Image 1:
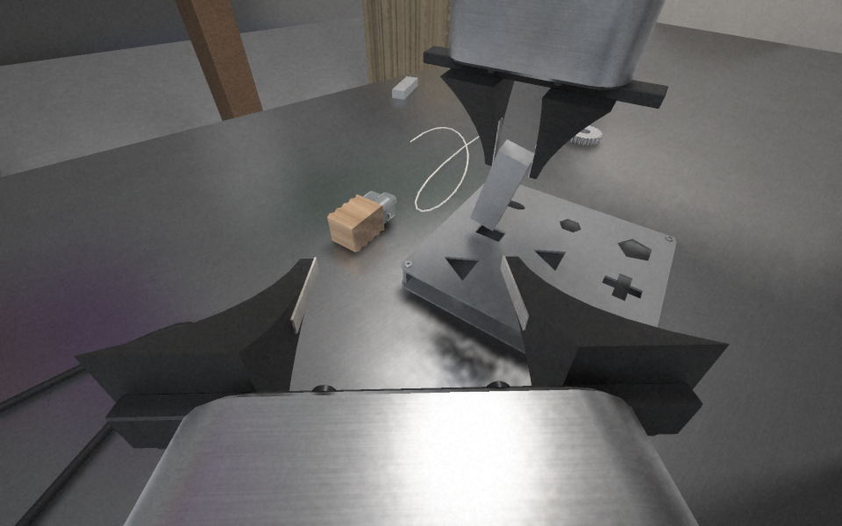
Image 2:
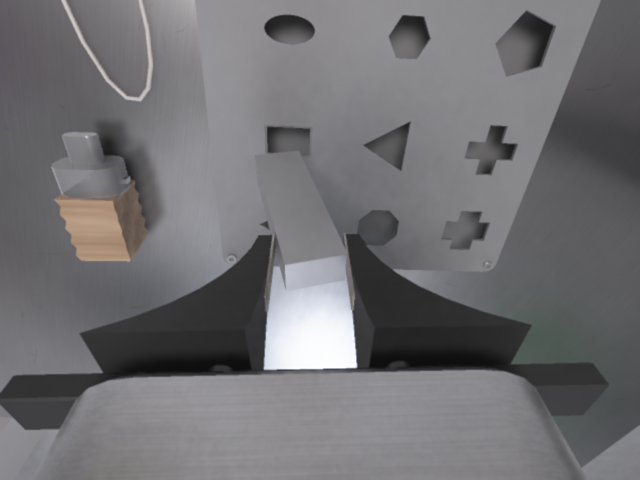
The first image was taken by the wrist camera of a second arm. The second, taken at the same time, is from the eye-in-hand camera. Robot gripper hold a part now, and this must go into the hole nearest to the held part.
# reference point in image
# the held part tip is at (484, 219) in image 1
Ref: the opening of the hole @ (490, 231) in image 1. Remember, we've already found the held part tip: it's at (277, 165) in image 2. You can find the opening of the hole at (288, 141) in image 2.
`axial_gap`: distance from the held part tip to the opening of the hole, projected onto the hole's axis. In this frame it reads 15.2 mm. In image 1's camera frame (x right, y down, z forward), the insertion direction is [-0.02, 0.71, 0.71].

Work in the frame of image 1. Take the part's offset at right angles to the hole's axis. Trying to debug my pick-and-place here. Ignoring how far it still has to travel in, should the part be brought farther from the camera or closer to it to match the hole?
Farther
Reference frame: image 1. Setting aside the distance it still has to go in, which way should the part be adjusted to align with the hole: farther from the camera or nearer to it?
Farther
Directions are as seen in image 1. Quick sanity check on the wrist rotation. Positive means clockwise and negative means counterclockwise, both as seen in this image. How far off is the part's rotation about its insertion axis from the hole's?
-3°
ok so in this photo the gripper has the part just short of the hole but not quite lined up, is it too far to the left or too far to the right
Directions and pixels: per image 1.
too far to the left
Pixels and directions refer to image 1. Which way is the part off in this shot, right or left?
It's off to the left.
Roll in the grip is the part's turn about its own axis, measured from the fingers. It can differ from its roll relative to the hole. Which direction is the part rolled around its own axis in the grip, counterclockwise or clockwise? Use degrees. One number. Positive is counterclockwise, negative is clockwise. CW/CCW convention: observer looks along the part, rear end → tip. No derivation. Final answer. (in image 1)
-1
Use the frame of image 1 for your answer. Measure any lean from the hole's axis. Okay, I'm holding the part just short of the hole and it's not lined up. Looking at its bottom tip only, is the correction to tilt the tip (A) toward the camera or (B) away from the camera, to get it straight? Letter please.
A
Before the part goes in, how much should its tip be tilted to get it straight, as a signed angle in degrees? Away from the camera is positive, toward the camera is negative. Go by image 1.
-14°
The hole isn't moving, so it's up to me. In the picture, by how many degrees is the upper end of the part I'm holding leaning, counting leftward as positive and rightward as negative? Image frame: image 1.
-10°
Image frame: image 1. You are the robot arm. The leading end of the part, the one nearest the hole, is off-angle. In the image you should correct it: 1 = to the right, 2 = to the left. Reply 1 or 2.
1
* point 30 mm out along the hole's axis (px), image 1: (497, 201)
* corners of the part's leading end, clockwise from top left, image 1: (477, 207), (499, 220), (492, 231), (469, 217)
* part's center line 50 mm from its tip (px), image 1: (506, 174)
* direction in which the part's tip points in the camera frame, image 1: [-0.12, 0.47, 0.87]
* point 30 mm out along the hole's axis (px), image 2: (285, 162)
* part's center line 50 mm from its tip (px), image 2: (302, 235)
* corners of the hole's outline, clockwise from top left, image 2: (266, 126), (310, 129), (309, 155), (267, 153)
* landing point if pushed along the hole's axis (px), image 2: (279, 154)
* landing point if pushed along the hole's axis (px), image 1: (482, 234)
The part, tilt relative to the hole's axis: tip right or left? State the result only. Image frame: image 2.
left
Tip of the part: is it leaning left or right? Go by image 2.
Left.
